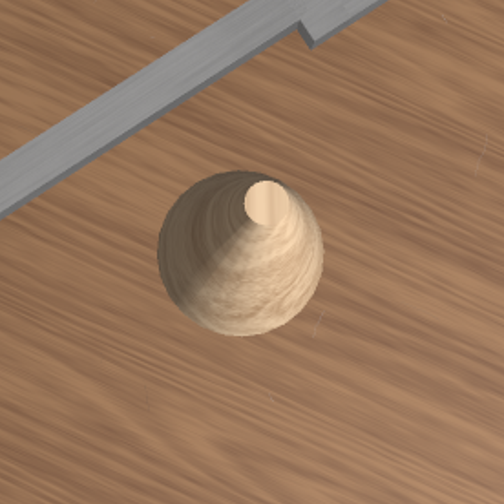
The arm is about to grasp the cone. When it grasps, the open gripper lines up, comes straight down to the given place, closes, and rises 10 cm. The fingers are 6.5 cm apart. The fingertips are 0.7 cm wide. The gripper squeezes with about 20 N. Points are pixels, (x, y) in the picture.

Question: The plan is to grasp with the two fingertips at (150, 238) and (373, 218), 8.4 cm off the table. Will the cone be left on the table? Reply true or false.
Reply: false
